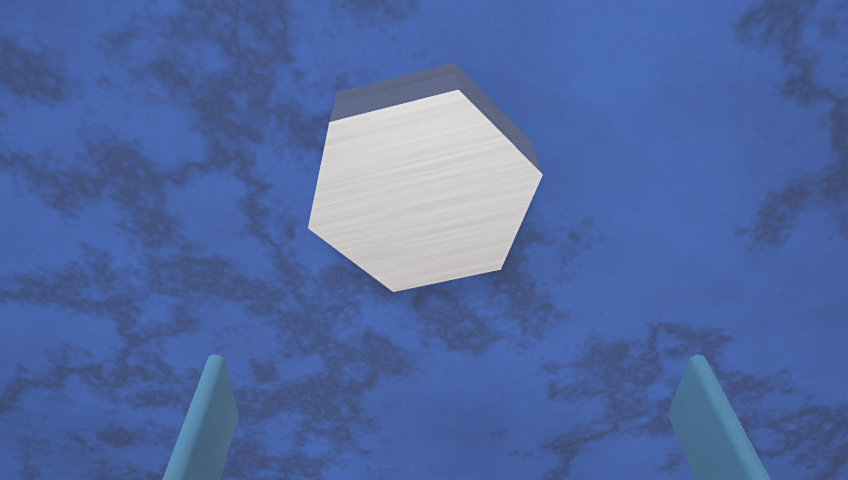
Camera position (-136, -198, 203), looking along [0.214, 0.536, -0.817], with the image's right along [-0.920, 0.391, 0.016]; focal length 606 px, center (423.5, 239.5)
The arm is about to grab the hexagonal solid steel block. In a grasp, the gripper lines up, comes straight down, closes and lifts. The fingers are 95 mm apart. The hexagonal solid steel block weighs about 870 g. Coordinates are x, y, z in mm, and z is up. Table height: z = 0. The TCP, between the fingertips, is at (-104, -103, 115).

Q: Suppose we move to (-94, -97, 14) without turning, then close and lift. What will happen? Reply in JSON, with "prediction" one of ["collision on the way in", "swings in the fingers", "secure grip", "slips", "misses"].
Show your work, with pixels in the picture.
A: Open fingertips: (287, 184) and (552, 186)
Their height above the table: 14 mm
Way in: clear.
The fingers overlap it by 11 mm from their tips.
Width at the pads: 78 mm
Once gripped, the pads press on it about 10° from head-on.
Weight: about 870 g
Center of mass: (421, 183), 1 mm horizontally from the middle of where it's gripped
The pads can hold that.
Answer: {"prediction": "secure grip"}
